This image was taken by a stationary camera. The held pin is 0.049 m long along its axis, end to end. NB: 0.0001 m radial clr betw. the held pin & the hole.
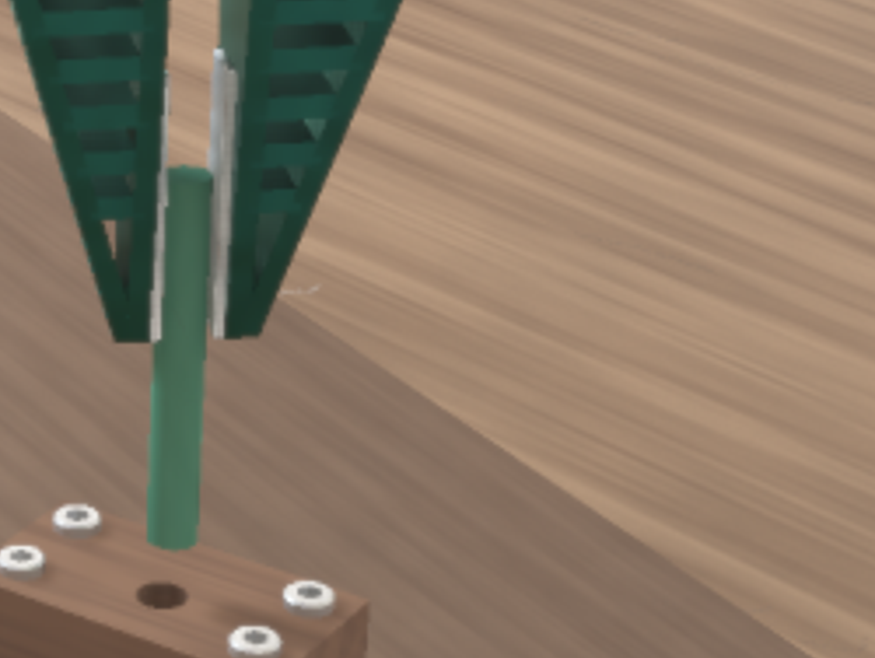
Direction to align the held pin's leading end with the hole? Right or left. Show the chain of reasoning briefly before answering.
Tip at (172, 538), hole at (161, 595)
Gap along the axis ≈ 8.5 mm
Pushed straight in, it lands at (170, 596)
Its miss has a component of 8.6 px right
Scale that way ≈ 8.02 px/mm
Offset = 8.6 / 8.02 = 1.1 mm
Final answer: Left
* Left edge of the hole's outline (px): (135, 594)
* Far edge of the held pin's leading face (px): (172, 526)
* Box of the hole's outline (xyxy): [135, 582, 188, 609]
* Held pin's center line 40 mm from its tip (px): (183, 246)
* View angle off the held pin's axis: 62 deg
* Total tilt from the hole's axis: 2 deg
